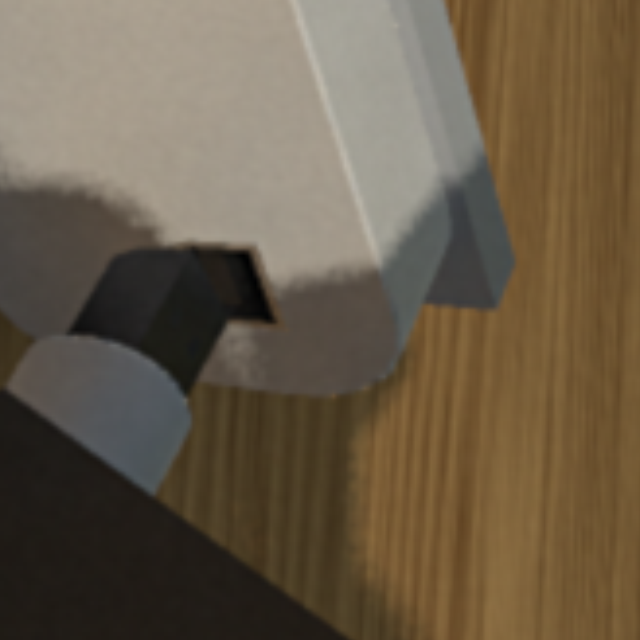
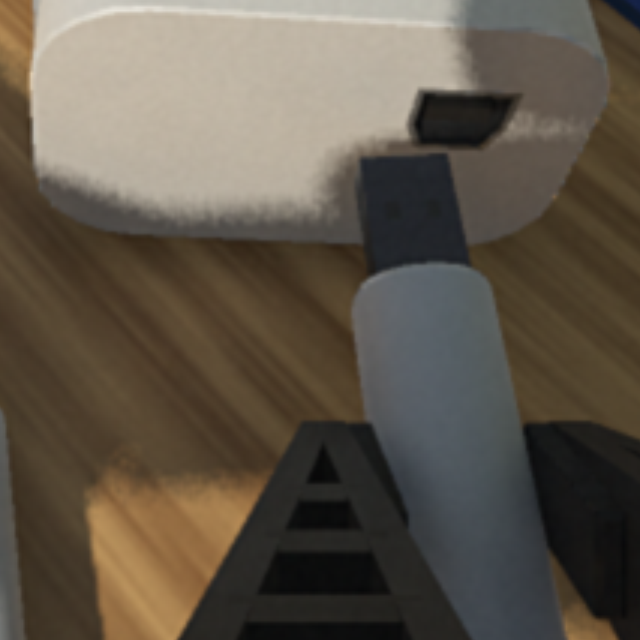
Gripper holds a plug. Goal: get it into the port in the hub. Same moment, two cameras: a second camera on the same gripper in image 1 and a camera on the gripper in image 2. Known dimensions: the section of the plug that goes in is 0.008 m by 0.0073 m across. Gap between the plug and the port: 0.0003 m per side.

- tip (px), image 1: (169, 279)
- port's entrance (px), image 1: (215, 283)
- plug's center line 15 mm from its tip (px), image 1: (93, 410)
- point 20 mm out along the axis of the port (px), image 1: (130, 446)
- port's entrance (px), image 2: (459, 120)
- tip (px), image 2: (398, 174)
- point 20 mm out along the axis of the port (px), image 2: (493, 308)
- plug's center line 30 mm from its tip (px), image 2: (457, 515)
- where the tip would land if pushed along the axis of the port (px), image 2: (390, 114)
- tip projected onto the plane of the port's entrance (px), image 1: (198, 225)
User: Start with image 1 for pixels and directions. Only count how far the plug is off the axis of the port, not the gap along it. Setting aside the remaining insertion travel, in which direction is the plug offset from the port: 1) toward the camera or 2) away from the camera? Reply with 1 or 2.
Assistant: 1
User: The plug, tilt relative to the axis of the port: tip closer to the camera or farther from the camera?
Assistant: closer
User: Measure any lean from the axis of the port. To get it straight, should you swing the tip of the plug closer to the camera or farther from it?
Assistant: farther
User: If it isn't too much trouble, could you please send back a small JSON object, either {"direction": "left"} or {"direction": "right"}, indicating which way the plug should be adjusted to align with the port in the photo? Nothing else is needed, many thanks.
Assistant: {"direction": "right"}
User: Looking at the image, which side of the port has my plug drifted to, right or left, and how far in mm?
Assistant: Left, 3.2 mm
